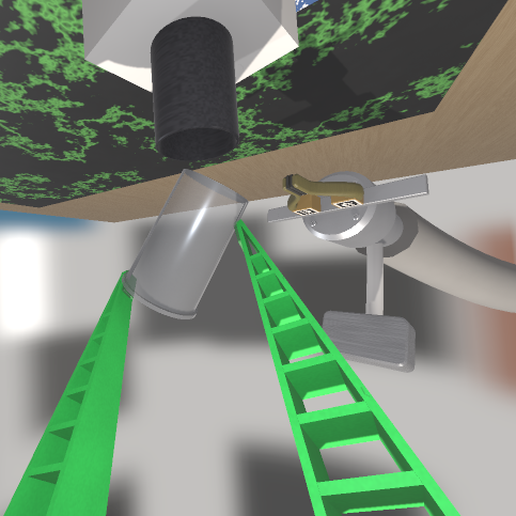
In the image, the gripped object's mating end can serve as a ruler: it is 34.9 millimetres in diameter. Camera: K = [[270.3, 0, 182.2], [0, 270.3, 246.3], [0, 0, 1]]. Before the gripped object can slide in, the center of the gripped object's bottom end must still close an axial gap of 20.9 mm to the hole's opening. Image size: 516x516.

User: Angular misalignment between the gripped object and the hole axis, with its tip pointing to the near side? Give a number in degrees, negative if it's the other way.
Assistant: 8

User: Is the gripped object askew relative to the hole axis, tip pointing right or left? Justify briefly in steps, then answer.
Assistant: Tip at [215, 186]
50 mm back along its center line: [169, 276]
If it were straight, that would be at [222, 290]
The difference has a component of 52.9 px left
At about 2.04 px/mm, that's 52.9 / 2.04 = 25.9 mm
Its back end leans asin(25.9 / 50) = 31° that way, so its tip points right
Answer: Right

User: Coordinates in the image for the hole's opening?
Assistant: [197, 146]

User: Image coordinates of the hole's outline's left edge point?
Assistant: [159, 150]

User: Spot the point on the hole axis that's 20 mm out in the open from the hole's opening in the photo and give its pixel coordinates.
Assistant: [199, 186]

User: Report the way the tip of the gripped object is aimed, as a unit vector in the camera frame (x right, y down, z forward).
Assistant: [0.45, -0.88, -0.14]

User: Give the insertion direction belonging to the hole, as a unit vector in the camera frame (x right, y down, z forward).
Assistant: [-0.06, -1.00, 0.04]

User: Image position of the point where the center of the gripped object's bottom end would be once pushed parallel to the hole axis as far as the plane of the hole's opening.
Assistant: [213, 143]

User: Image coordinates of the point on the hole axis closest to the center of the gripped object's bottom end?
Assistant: [199, 188]
